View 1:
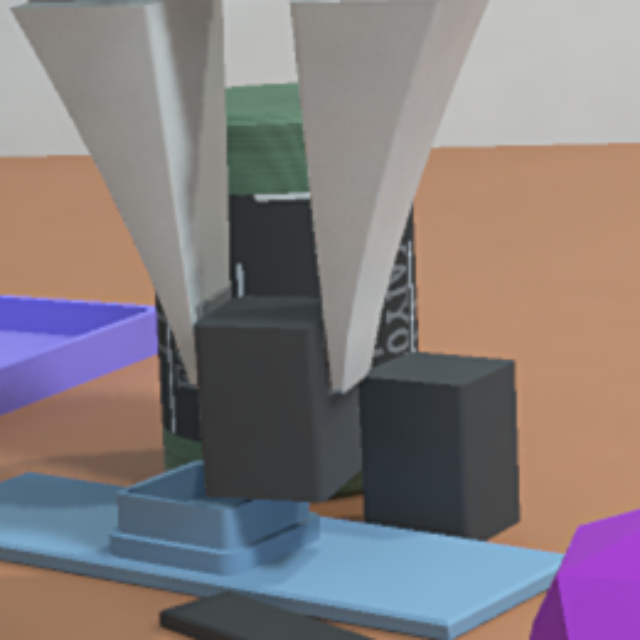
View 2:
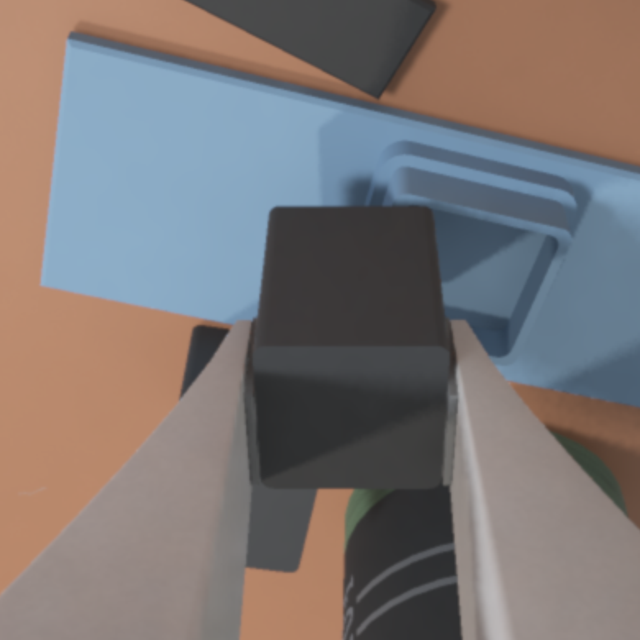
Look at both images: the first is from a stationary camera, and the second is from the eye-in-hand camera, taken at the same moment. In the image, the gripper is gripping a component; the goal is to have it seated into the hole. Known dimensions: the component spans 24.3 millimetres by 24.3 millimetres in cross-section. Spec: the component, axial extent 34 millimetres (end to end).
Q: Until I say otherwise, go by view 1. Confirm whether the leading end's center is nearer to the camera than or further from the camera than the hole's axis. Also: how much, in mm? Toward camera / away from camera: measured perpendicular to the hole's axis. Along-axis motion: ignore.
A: 10 mm nearer

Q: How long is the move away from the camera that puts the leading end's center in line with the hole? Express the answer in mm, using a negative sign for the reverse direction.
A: 10
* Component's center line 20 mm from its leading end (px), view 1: (277, 380)
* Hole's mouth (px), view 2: (458, 285)
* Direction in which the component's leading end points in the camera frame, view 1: [0.08, 0.98, 0.19]
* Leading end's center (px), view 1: (284, 481)
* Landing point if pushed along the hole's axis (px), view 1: (285, 494)
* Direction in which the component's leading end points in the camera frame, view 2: [0.00, -0.60, 0.80]
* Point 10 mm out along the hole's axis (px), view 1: (209, 435)

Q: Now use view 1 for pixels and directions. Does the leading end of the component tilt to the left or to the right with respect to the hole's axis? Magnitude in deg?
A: 1° right
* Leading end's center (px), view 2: (351, 274)

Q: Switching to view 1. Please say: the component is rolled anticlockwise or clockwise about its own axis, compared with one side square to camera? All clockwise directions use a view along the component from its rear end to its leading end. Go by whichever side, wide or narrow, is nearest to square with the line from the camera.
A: Clockwise

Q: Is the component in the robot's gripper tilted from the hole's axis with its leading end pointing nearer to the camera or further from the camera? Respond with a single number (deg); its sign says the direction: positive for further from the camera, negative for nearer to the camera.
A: 2
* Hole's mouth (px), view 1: (212, 484)
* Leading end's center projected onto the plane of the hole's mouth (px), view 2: (351, 264)

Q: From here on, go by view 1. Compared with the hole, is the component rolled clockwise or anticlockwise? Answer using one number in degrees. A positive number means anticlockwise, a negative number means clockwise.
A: 15

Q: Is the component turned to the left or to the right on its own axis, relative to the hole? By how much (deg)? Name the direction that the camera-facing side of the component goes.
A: 15° right
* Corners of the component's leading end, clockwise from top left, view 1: (202, 496), (248, 460), (364, 465), (322, 503)
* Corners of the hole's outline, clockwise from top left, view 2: (403, 202), (562, 237), (507, 359), (360, 329)

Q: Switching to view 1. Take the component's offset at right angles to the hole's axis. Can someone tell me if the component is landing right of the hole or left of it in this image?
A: It's landing right of it.

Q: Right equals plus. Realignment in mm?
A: -14 mm
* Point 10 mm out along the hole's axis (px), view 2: (462, 325)
